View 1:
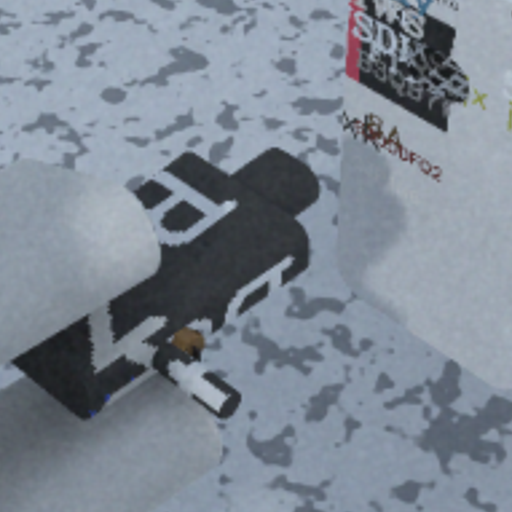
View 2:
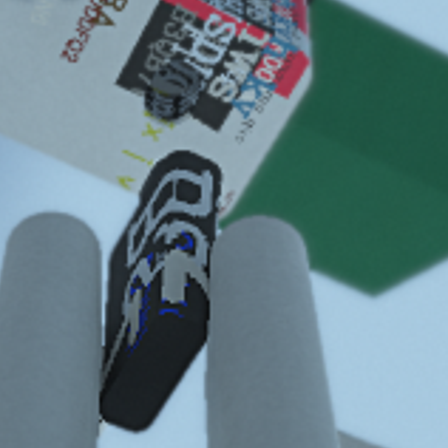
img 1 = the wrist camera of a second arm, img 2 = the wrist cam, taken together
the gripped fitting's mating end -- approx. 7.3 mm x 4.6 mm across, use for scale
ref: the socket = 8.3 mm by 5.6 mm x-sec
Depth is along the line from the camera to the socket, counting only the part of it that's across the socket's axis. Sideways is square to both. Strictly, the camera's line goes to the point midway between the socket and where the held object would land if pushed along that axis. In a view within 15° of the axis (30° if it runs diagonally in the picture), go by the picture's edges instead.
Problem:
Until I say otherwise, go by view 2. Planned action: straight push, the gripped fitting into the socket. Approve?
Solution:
Yes. It's lined up and straight, so guide it straight in.

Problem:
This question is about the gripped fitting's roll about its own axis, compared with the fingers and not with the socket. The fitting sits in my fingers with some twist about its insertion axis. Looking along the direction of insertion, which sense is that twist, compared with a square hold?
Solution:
Clockwise
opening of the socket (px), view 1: [434, 75]
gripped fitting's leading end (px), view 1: [293, 173]
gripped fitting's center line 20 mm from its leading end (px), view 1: [142, 283]
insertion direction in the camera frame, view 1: [0.67, -0.38, 0.63]
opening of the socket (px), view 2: [172, 92]
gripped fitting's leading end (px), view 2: [167, 183]
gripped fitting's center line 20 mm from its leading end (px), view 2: [158, 292]
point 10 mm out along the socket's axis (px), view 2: [169, 134]
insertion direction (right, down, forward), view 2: [0.03, -0.58, 0.81]
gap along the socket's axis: 21.4 mm
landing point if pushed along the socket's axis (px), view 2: [174, 90]
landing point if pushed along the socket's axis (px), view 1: [431, 73]

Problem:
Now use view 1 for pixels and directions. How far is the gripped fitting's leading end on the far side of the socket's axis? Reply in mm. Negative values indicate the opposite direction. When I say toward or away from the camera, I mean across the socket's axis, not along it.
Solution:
0.2
